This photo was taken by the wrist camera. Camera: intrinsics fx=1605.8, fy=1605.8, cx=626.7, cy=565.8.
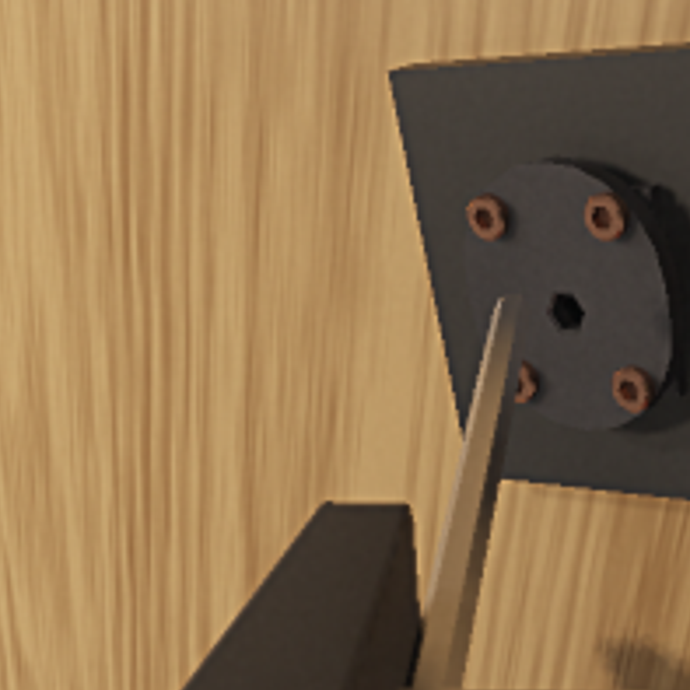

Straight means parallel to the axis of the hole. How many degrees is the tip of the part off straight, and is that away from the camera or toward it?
27.5°, away from the camera
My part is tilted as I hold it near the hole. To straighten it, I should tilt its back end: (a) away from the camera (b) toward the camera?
a
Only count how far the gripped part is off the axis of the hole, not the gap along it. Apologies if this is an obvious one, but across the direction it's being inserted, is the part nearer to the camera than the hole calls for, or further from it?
nearer
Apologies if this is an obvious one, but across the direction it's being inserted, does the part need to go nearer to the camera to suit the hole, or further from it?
further
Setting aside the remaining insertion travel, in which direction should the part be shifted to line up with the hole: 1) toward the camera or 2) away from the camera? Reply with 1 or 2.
2
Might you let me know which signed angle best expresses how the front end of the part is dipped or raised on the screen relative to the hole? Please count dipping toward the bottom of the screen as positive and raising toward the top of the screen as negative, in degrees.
-17.6°
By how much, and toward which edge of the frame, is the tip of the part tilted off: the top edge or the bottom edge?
17.6° toward the top edge
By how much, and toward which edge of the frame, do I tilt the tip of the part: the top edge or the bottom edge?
17.6° toward the bottom edge
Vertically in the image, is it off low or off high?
High
